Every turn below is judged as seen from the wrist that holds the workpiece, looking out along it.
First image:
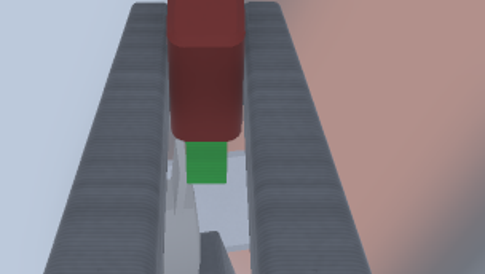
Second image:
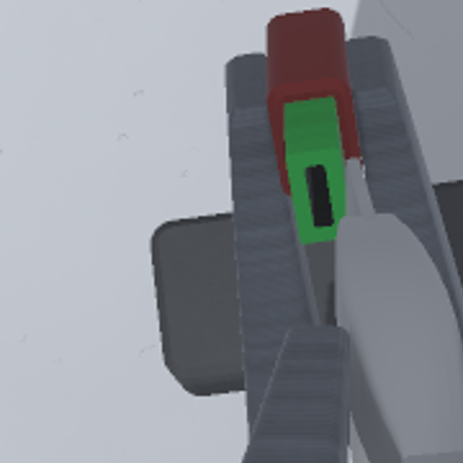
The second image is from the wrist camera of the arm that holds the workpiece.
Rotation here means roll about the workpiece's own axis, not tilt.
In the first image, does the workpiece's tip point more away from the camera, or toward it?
Toward
